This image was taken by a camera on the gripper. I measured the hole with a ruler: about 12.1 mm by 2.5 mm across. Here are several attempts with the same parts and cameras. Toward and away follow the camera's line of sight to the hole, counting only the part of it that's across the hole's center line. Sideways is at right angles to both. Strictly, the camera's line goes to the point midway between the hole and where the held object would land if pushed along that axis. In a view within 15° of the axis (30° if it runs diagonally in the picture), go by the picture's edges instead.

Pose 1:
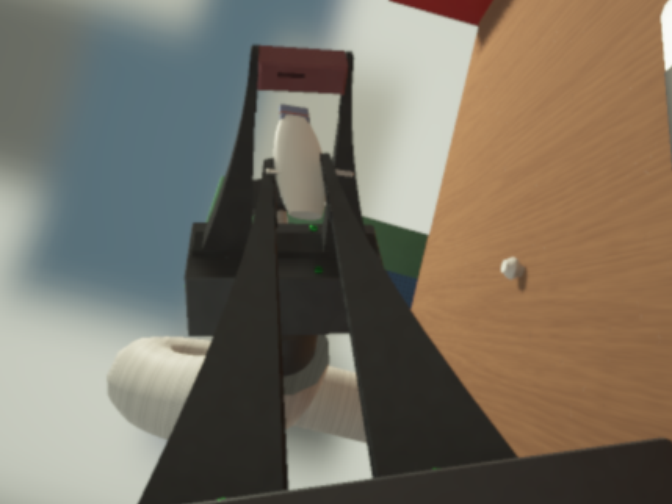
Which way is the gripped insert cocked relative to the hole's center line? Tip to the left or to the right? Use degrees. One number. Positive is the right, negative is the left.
-1
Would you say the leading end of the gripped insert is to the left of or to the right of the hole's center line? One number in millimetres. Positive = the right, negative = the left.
0.1
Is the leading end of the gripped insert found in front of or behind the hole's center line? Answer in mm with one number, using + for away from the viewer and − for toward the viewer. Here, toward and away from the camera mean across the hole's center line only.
0.0
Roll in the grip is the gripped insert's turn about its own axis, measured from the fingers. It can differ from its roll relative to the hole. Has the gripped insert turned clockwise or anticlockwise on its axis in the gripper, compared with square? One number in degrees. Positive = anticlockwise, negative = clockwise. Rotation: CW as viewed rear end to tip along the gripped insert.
-16
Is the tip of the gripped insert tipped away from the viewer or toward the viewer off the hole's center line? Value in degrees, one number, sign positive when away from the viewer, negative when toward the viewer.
4
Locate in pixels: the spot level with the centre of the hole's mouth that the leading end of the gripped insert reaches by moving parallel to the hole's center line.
[291, 75]

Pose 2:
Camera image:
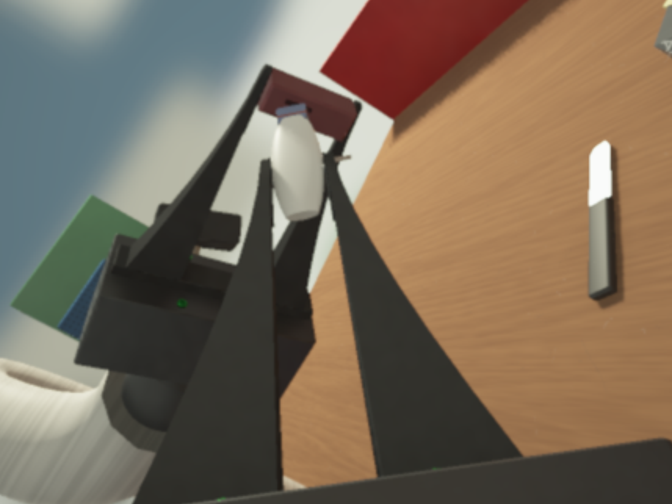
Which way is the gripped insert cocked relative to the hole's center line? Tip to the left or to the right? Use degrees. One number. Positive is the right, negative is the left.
0
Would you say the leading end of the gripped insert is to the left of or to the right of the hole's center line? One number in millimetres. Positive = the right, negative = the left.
-3.1
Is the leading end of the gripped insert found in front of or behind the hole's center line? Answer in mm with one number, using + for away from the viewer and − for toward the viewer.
-1.7
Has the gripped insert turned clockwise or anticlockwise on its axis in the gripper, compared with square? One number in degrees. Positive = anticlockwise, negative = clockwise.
7
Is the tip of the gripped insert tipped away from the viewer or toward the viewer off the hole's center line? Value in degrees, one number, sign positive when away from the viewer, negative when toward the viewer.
0
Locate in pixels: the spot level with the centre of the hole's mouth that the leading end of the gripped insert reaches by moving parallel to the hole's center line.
[290, 103]

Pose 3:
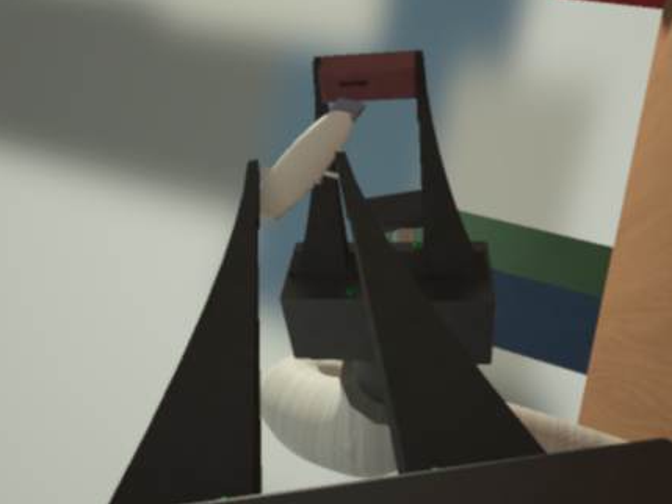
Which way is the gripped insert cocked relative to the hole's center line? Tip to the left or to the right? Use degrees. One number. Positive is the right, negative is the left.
19
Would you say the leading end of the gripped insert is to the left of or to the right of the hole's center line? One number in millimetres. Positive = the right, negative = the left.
1.1
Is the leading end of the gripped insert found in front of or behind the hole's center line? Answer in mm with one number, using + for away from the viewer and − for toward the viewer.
1.2
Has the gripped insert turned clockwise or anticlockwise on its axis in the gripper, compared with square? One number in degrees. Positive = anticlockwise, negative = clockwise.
4
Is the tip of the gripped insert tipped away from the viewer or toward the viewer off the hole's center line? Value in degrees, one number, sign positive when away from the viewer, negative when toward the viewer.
-7
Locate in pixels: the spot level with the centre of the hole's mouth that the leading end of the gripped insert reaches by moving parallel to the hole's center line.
[355, 86]

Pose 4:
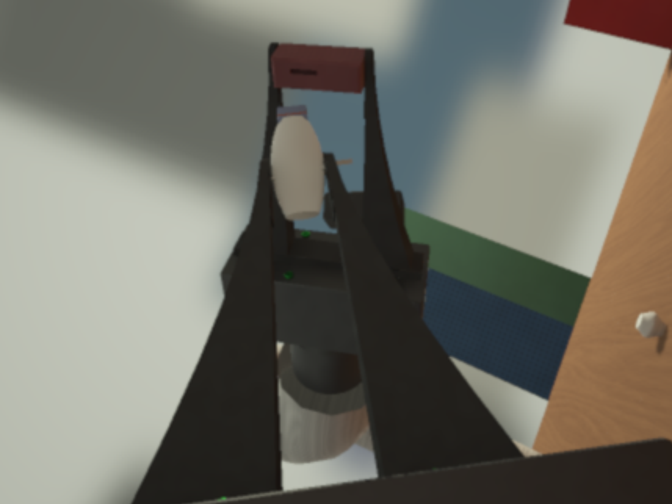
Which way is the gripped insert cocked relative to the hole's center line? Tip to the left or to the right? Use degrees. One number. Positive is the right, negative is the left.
-15
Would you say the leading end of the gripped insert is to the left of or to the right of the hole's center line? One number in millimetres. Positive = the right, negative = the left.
2.9
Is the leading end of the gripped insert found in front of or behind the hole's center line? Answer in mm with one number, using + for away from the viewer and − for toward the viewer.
4.7
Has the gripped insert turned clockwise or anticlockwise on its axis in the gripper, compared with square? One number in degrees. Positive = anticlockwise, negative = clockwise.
1
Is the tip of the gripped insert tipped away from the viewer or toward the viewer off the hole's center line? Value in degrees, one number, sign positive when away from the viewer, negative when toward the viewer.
10
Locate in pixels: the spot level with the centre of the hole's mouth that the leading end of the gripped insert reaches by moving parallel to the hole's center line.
[304, 83]

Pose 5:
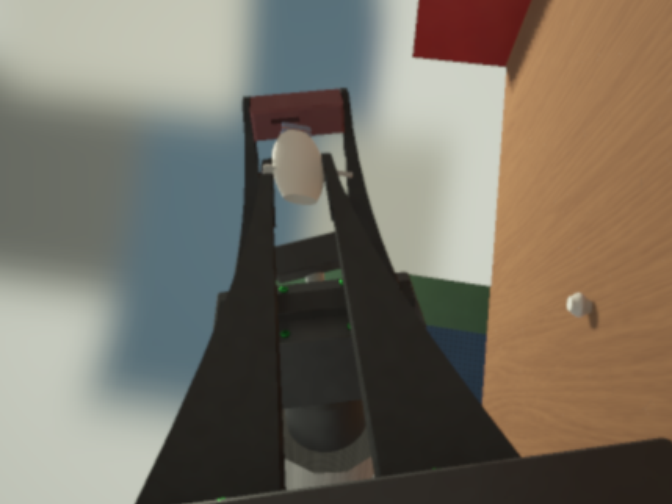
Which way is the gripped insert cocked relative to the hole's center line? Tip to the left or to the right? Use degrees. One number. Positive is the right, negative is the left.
1
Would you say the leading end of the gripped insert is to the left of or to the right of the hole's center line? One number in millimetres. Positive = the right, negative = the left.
4.2
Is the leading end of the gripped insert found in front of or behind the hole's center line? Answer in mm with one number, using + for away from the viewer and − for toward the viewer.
-0.4
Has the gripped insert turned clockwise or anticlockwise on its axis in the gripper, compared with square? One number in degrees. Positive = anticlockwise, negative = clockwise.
-16
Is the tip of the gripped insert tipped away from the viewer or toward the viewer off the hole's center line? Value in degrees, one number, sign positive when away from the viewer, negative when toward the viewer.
9
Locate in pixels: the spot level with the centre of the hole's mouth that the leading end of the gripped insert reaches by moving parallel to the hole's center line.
[295, 118]

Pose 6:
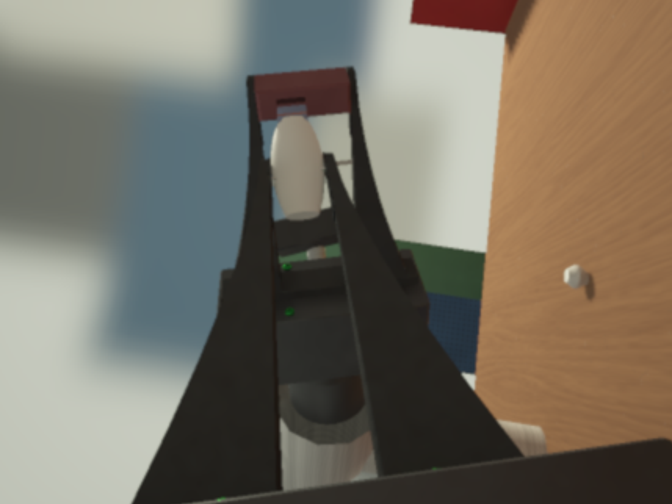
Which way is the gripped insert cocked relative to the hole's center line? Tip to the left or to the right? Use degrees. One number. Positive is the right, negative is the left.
0
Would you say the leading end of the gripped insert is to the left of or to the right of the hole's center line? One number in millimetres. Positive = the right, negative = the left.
0.0
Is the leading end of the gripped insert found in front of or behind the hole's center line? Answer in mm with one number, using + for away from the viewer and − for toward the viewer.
0.0
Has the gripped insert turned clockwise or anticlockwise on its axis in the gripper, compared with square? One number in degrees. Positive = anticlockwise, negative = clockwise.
0
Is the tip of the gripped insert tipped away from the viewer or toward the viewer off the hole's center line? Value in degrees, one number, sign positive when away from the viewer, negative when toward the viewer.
0
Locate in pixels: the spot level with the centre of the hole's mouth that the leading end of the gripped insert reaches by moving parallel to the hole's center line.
[290, 100]

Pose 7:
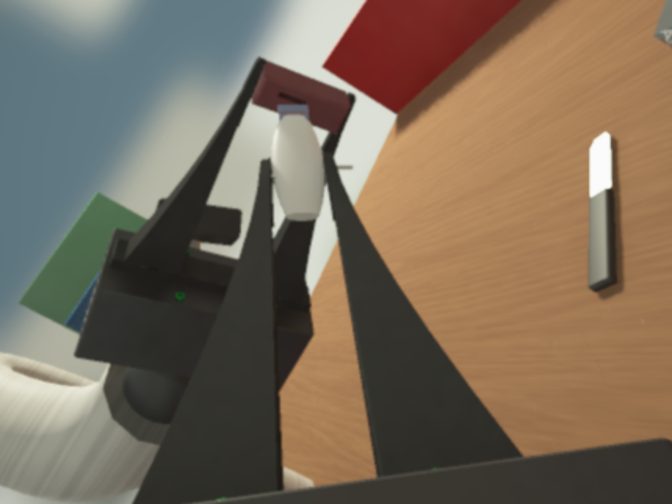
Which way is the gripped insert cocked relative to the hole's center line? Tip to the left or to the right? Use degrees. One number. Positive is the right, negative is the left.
0
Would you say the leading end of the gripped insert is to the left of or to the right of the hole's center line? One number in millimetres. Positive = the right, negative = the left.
0.0
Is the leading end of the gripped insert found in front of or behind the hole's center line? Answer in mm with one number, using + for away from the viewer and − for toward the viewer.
-0.1
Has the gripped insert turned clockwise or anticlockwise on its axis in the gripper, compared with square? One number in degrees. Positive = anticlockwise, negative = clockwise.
-7
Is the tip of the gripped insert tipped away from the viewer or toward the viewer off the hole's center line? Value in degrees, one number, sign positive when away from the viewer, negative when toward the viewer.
-1
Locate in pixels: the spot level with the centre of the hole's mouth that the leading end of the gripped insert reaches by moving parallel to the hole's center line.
[292, 98]

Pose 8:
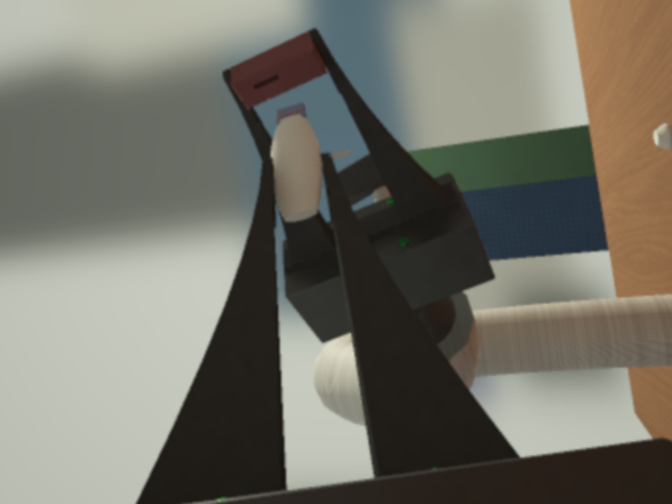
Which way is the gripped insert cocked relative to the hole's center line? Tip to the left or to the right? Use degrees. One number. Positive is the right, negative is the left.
2
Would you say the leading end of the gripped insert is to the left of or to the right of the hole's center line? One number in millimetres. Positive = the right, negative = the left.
8.5
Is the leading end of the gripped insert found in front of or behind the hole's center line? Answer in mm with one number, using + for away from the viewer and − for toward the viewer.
0.9
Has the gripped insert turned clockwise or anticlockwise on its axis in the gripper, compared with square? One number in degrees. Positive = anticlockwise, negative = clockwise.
13
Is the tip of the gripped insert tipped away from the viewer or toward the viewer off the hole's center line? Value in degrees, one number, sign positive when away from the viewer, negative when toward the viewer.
5
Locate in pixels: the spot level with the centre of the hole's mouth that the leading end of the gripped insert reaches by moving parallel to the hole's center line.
[286, 81]
